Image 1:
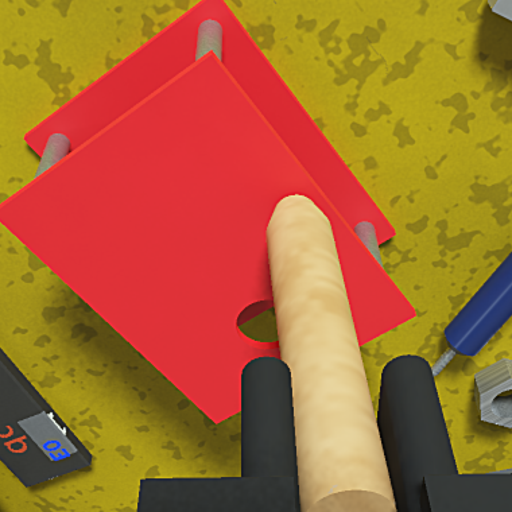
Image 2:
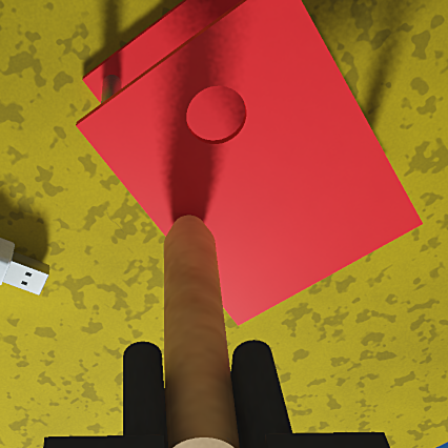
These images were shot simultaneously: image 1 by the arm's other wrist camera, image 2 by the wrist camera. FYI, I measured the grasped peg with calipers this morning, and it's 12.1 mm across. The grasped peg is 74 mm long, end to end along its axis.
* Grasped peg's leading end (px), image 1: (295, 213)
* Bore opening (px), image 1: (267, 325)
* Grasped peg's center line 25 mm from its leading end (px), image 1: (308, 291)
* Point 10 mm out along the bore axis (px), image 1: (268, 356)
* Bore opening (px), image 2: (216, 115)
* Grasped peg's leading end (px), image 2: (188, 229)
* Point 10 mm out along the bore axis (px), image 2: (221, 133)
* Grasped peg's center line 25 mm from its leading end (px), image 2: (192, 288)
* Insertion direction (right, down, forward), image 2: [-0.01, -0.60, 0.80]
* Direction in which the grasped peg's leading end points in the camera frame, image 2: [0.03, -0.60, 0.80]
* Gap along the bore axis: 1.3 mm
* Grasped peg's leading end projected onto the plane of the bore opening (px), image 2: (188, 227)
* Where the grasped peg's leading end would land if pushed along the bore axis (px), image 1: (294, 210)

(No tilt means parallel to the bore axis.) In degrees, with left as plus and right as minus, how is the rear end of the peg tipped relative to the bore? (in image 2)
+3°

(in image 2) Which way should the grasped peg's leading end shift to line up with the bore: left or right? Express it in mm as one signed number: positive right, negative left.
11.6

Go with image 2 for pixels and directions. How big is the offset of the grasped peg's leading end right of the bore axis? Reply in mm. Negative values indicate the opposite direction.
-11.6

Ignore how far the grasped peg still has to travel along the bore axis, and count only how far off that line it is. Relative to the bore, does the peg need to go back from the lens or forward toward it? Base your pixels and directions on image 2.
Forward toward the lens, 26.0 mm.

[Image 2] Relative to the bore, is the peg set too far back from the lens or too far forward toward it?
Too far back from the lens, 26.0 mm.

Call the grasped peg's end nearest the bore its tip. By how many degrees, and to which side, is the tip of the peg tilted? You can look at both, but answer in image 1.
3° to the left
